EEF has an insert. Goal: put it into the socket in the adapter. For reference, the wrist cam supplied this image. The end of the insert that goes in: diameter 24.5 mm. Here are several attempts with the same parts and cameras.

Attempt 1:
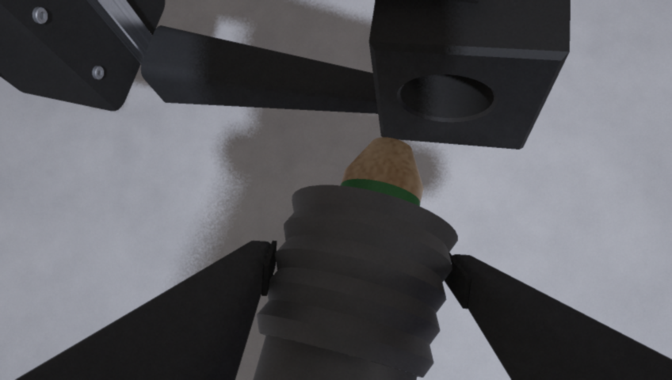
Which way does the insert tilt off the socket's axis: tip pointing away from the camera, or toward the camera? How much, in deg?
away, 1 degree

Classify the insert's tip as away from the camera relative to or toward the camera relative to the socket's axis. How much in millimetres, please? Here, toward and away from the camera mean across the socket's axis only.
away, 12.9 mm

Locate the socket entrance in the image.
[445, 100]

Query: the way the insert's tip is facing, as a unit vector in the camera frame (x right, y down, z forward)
[0.25, -0.92, 0.30]

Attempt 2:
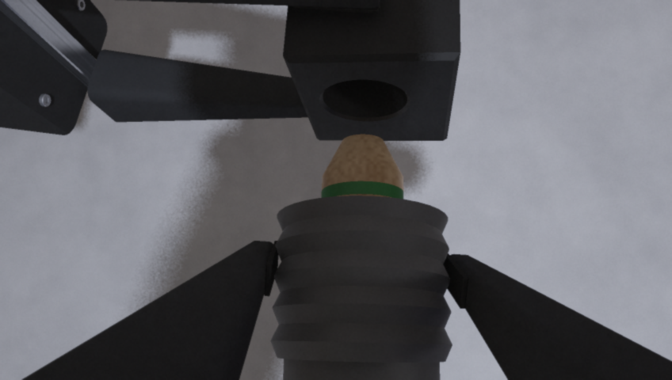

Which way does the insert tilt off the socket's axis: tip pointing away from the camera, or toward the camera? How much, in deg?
toward, 2 degrees

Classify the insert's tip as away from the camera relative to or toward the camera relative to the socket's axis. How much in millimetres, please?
0.0 mm

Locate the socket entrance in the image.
[364, 102]

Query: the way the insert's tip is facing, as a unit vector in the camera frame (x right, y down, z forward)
[0.02, -0.96, 0.27]

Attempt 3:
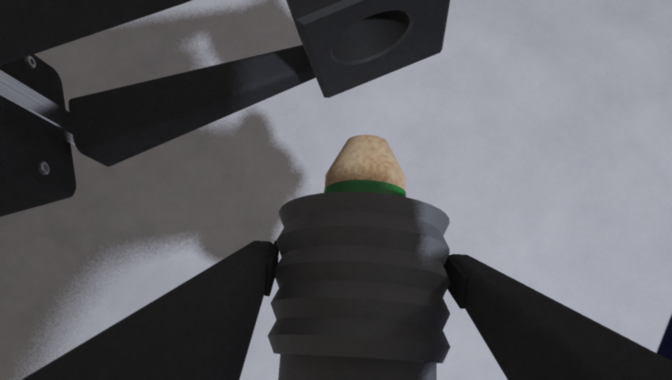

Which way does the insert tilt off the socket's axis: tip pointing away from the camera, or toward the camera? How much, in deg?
away, 9 degrees

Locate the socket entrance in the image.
[372, 39]

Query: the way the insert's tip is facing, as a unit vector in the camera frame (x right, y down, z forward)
[0.06, -0.95, 0.30]

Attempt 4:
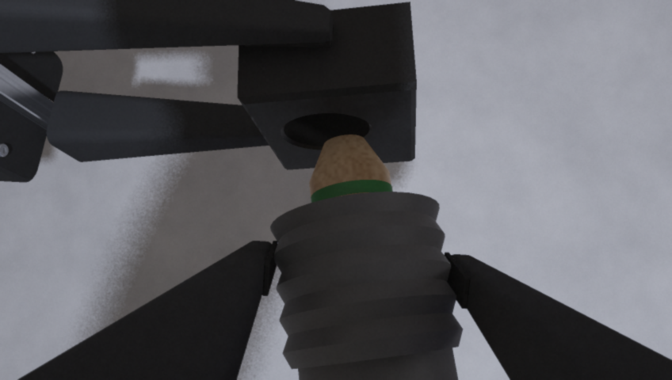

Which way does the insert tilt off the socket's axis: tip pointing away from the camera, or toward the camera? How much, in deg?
0 degrees

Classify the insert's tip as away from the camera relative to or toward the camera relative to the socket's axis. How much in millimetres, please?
away, 0.3 mm

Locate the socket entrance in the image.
[326, 133]

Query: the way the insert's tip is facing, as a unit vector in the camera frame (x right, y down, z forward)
[-0.13, -0.95, 0.29]

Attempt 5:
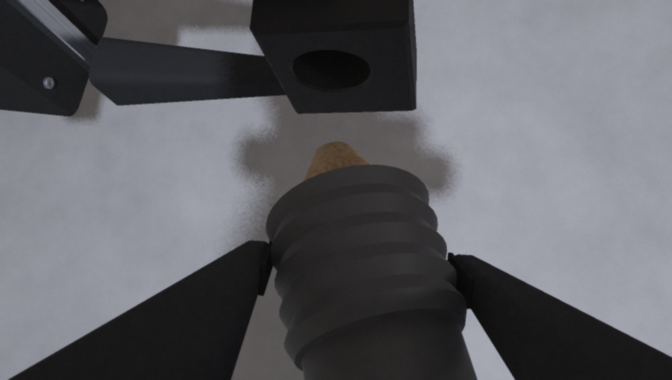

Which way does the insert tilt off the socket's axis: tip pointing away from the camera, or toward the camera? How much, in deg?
away, 15 degrees

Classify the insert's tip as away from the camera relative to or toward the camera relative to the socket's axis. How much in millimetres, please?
toward, 0.1 mm

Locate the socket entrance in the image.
[331, 72]

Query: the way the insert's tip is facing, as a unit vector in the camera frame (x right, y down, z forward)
[-0.20, -0.83, 0.52]

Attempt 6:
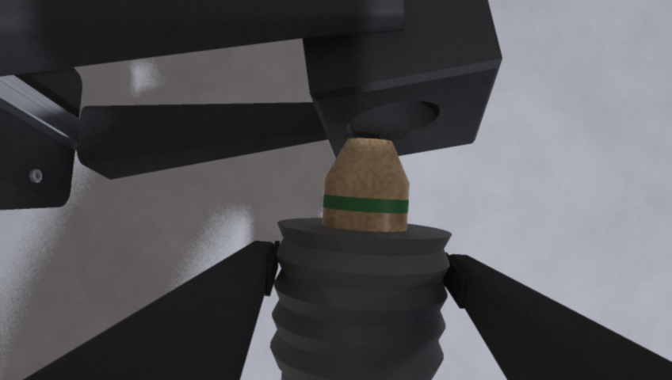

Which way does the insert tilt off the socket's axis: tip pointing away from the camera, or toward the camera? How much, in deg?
toward, 16 degrees

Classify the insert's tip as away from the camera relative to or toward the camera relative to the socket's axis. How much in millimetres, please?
toward, 2.5 mm

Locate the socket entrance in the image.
[395, 122]

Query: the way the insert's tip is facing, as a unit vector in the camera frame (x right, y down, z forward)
[0.06, -1.00, -0.02]

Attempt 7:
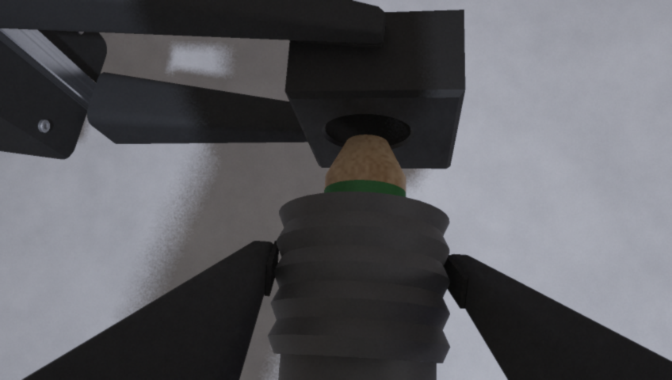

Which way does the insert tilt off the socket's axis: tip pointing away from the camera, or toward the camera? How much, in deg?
0 degrees

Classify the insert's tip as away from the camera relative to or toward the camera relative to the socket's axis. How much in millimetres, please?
0.0 mm

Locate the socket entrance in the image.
[367, 134]

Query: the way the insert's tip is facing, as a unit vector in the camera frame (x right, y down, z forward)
[0.06, -0.95, 0.30]

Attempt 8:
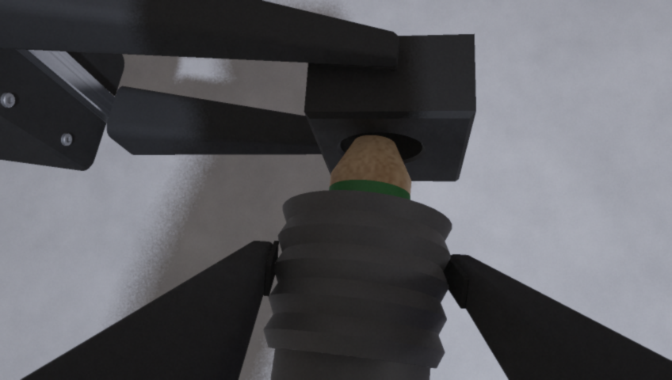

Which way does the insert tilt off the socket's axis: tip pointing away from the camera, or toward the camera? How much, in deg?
0 degrees

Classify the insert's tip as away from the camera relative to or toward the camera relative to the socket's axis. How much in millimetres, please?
toward, 8.8 mm

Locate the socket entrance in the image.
[380, 150]

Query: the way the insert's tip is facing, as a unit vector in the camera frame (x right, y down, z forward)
[0.12, -0.95, 0.30]
